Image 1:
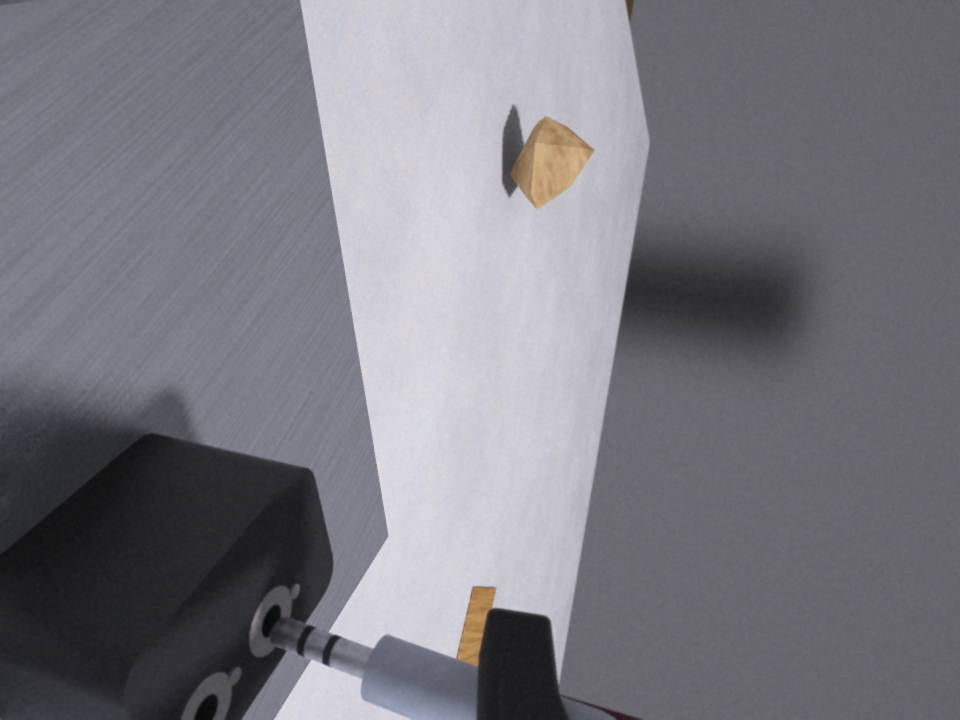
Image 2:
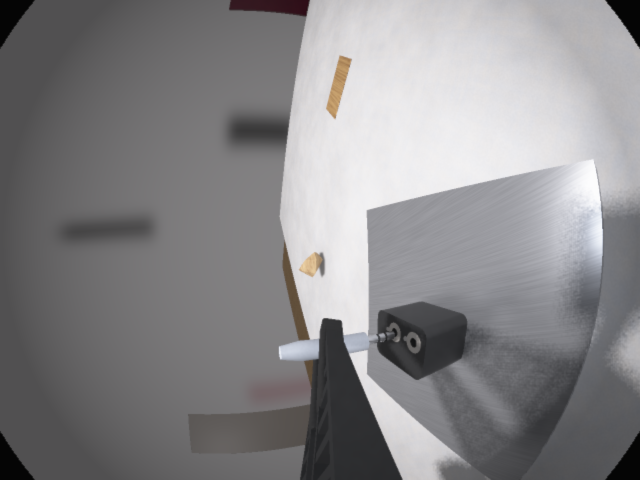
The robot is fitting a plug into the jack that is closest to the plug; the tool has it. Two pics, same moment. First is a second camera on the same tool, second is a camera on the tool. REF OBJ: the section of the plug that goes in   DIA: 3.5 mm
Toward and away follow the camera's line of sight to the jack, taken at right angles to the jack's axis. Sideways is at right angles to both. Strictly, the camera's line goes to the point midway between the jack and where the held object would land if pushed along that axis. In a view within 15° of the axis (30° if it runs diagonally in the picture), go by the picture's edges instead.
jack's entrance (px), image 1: (271, 620)
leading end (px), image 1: (275, 629)
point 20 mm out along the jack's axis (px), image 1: (417, 666)
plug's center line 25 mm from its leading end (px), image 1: (464, 699)
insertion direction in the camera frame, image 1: [-0.94, -0.15, 0.31]
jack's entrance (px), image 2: (394, 332)
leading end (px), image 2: (393, 334)
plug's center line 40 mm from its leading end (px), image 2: (299, 351)
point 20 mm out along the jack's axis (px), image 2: (352, 342)
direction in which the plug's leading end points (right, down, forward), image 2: [0.95, 0.01, 0.33]
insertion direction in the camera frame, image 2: [0.95, -0.03, 0.30]
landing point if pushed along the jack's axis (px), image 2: (396, 334)
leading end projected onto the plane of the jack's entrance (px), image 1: (265, 626)

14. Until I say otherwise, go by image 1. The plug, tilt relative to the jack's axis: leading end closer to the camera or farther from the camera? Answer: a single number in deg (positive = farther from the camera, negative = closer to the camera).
-2

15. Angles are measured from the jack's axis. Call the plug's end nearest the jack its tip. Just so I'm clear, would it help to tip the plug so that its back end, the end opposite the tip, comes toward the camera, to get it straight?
Yes

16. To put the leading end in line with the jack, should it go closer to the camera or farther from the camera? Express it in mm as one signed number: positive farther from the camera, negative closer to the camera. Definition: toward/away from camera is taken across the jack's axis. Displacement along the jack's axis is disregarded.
+0.9

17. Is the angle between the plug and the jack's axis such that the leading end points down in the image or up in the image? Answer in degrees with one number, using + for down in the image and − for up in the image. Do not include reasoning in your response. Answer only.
-3

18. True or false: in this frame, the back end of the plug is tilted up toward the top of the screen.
False
